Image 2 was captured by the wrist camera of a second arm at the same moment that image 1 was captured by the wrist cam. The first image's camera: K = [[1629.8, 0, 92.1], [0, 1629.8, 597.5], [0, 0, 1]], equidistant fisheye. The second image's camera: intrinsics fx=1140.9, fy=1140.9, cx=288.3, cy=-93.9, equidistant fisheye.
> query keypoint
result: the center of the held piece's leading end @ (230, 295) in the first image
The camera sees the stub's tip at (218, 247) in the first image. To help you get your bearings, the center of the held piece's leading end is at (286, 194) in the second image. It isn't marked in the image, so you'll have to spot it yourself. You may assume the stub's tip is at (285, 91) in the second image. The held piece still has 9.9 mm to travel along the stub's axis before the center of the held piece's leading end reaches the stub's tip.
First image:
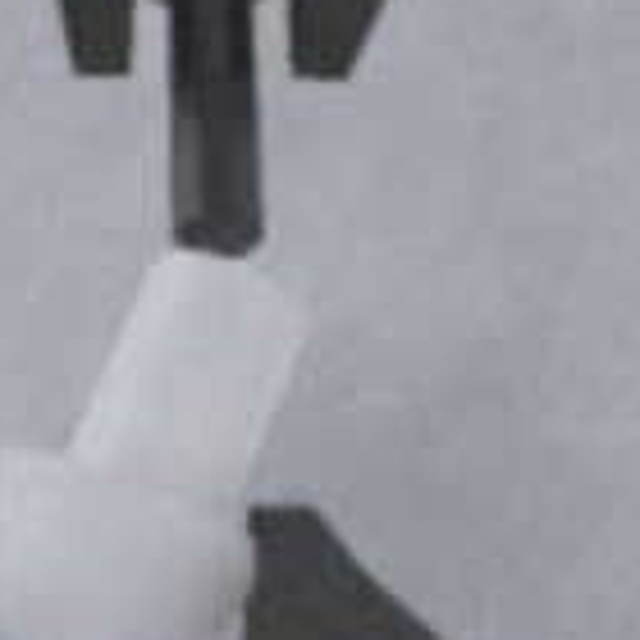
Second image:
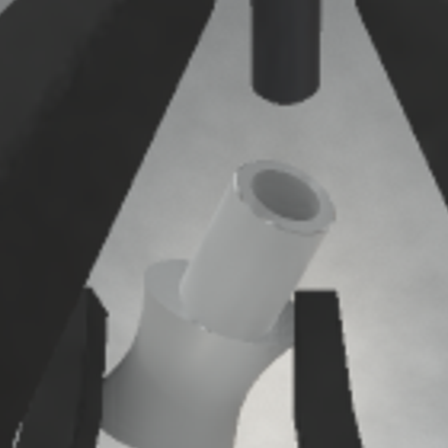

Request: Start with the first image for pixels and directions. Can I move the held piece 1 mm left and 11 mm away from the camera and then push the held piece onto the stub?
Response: Not yet. Tilt the held piece's rear end 23° right, pivoting on its leading end. Then make that move, and guide it straight on.
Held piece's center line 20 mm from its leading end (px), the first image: (146, 489)
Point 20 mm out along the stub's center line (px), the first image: (223, 437)
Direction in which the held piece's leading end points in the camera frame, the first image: [0.39, -0.90, 0.20]
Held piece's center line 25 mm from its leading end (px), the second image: (219, 316)
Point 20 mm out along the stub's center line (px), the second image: (286, 205)
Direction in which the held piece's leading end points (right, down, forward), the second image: [0.39, -0.85, -0.36]
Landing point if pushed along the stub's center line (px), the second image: (286, 134)
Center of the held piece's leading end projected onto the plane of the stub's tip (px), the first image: (227, 198)

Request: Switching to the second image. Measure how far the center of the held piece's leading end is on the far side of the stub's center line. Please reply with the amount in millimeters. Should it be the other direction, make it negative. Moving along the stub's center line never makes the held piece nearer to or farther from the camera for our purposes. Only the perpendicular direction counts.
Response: -11

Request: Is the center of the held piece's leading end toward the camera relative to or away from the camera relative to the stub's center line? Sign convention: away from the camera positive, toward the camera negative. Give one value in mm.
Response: -11

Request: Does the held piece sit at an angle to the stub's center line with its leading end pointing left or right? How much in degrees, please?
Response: Right, 23°

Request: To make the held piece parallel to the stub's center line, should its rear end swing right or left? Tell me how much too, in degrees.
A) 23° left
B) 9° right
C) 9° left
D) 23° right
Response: D
